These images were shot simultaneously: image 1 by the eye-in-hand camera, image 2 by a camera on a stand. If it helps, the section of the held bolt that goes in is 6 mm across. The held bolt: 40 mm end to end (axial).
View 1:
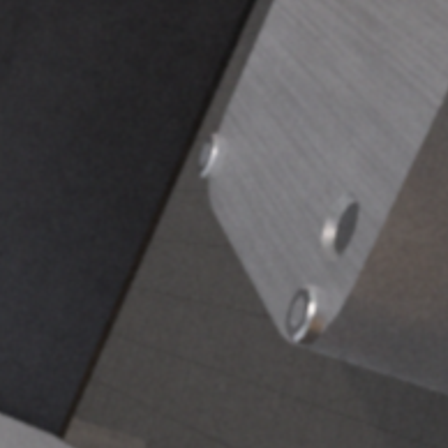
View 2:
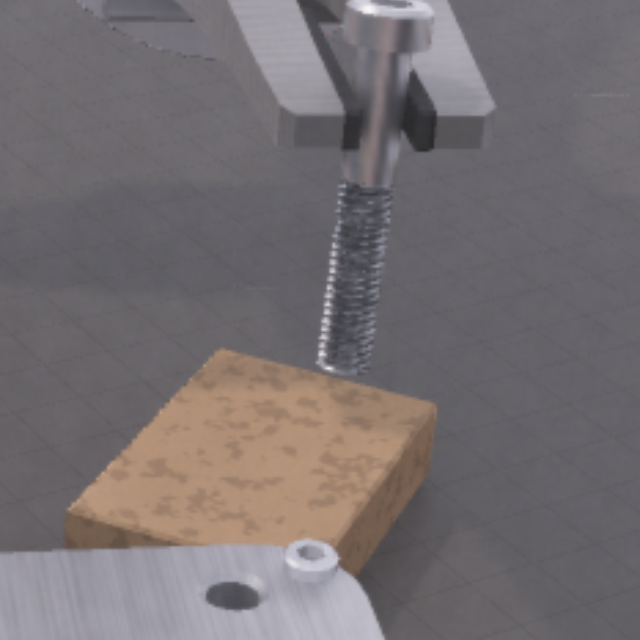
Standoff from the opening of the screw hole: 28.4 mm
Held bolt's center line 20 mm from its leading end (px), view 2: [366, 191]
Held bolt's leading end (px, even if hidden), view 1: [72, 233]
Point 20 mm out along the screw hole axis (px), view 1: [175, 171]
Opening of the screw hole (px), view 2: [233, 590]
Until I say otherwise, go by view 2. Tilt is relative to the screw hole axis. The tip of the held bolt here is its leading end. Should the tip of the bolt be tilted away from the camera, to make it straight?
Yes
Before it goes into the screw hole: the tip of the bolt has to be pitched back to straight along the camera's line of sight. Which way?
Away from the lens
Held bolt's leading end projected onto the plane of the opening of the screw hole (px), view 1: [304, 309]
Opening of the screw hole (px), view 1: [340, 226]
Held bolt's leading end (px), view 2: [343, 366]
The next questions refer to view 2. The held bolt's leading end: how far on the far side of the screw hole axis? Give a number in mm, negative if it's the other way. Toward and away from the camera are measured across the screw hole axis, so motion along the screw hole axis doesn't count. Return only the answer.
3.5
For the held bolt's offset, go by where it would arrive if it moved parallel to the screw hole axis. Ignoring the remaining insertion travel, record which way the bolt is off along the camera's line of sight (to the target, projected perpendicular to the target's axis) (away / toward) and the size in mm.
Away, 3.5 mm
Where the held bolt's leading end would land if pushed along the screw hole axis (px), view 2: [319, 581]
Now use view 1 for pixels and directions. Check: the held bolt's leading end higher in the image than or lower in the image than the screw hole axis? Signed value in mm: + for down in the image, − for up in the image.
10.3
